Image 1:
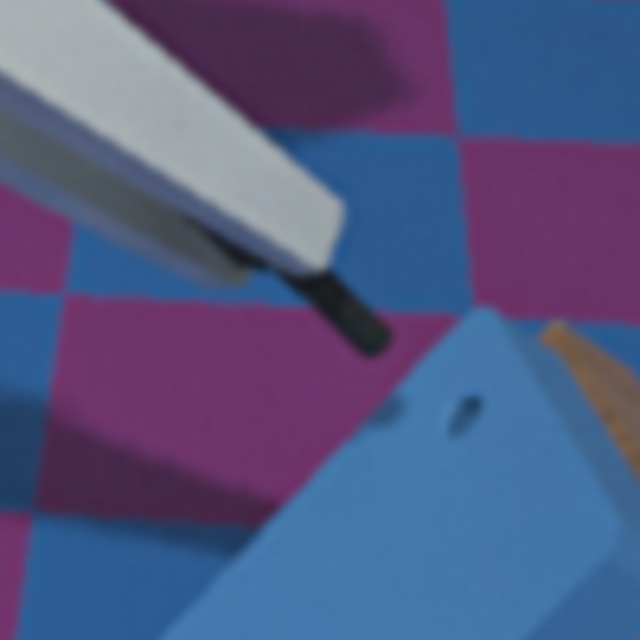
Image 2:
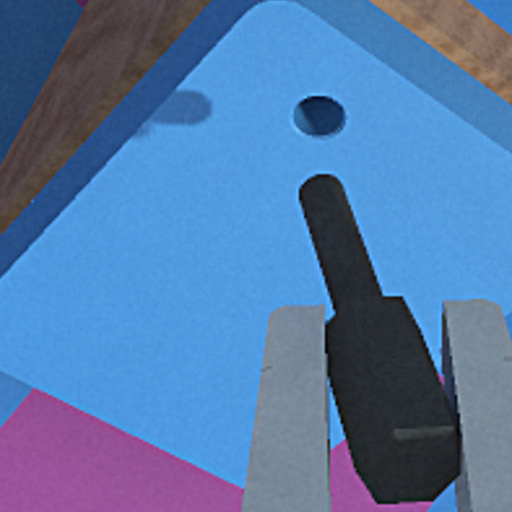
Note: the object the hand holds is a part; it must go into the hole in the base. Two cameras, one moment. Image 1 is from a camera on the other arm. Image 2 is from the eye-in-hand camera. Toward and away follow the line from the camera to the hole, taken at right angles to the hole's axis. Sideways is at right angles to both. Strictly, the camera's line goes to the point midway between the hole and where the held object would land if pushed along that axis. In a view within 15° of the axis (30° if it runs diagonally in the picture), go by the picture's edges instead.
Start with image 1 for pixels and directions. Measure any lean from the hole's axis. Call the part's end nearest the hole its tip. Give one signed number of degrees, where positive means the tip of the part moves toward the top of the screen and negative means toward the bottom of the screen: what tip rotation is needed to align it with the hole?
8

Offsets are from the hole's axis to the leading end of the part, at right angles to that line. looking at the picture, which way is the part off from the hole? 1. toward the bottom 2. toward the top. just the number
2

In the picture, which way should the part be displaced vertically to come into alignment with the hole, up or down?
Down

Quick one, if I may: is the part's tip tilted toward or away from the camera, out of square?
Away

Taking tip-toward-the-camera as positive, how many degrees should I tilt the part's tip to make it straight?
8 degrees

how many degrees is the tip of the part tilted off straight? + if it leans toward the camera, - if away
-8°
